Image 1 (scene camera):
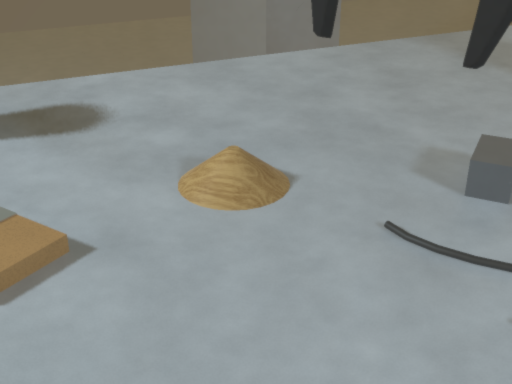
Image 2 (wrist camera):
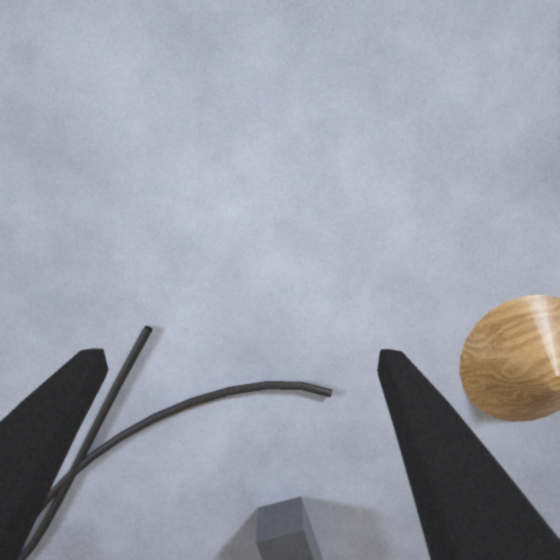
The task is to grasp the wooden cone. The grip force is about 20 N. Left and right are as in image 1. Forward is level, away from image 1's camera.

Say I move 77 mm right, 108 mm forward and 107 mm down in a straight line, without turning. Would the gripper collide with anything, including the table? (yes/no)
no
